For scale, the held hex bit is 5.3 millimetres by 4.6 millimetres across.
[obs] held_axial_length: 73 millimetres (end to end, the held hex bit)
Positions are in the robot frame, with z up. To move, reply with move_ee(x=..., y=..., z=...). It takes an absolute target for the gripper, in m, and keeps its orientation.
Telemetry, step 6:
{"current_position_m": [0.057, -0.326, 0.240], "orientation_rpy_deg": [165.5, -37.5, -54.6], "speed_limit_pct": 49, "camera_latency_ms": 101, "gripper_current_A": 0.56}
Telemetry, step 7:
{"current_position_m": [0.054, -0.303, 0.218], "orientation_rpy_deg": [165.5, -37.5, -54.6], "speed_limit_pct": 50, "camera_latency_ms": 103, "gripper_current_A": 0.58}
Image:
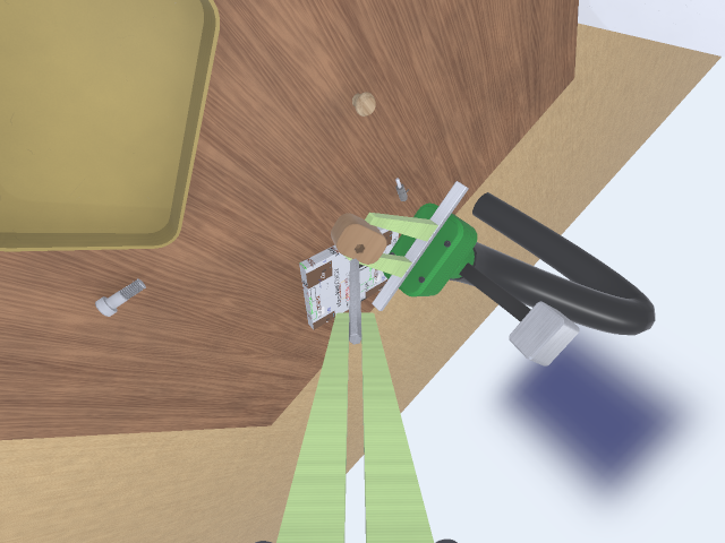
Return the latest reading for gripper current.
0.58 A
